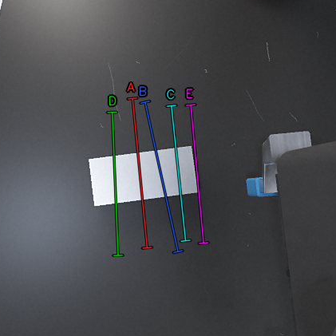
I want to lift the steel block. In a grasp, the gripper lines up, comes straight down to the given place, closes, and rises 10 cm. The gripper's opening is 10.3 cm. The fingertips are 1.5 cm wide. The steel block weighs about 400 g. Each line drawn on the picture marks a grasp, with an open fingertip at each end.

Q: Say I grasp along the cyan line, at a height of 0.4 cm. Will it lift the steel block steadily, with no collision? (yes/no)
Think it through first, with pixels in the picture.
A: Open fingertips: (171, 105) and (185, 240)
Way in: clear.
The fingers overlap it by 1.7 cm from their tips.
Width at the pads: 3.3 cm
Once gripped, the pads press on it head-on.
Weight: about 400 g
Center of mass: (142, 176), 2.8 cm horizontally from the middle of where it's gripped
The pads can hold that.
Answer: yes
